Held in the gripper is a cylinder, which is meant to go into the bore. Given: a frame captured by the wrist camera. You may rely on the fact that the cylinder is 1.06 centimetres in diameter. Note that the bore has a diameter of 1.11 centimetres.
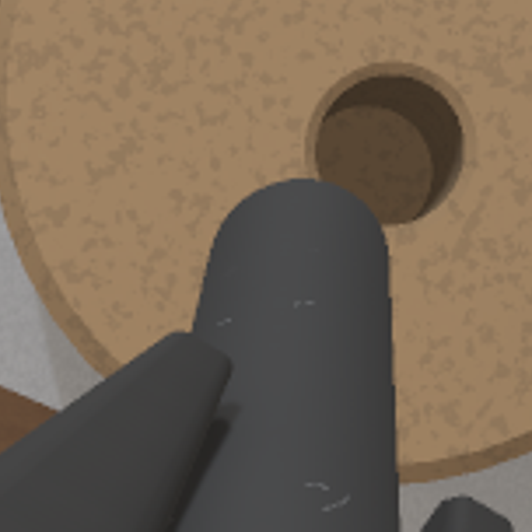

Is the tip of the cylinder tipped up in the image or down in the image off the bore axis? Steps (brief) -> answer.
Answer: Tip at (299, 267)
30 mm back along its center line: (282, 446)
If it were straight, that would be at (337, 239)
The difference has a component of 207.0 px down in the image
At about 22.11 px/mm, that's 207.0 / 22.11 = 9.4 mm
Its back end leans asin(9.4 / 30) = 18° that way, so its tip points up in the image
Answer: up

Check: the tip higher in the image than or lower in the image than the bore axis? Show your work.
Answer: Tip at (299, 267), bore at (391, 148)
Gap along the axis ≈ 31.3 mm
Pushed straight in, it lands at (273, 286)
Its miss has a component of 140.3 px down in the image
Scale that way ≈ 14.07 px/mm
Offset = 140.3 / 14.07 = 10.0 mm
Answer: lower

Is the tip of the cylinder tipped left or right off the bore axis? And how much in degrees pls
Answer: 4° right
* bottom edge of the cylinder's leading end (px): (294, 355)
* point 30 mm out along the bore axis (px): (438, 103)
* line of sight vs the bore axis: 7°
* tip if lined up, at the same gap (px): (441, 101)
